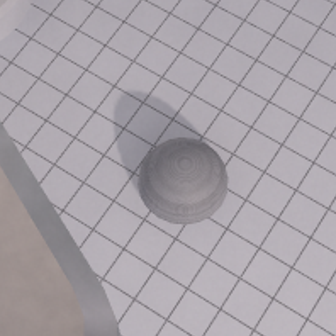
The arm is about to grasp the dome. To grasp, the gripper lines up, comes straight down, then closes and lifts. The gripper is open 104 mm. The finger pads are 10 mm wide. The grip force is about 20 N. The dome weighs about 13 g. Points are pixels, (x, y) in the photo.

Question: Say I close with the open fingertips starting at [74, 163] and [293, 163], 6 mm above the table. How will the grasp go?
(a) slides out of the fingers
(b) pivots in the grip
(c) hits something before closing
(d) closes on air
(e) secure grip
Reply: e
